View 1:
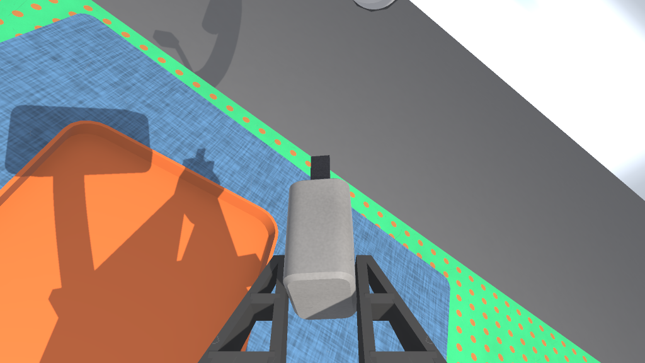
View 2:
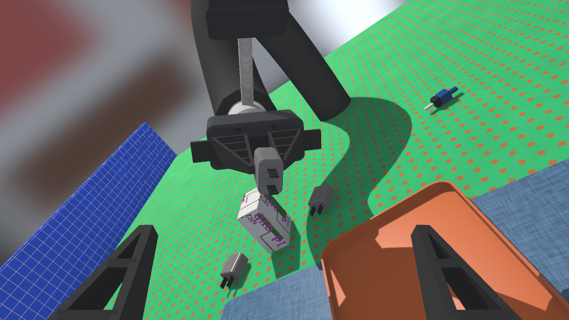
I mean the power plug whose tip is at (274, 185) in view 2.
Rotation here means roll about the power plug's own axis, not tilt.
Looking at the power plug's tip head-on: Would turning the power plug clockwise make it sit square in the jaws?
no
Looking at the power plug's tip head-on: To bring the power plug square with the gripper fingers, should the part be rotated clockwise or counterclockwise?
counterclockwise
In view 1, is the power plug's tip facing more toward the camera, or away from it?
away
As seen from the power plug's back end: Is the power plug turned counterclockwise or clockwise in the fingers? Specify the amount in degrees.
counterclockwise, 6°
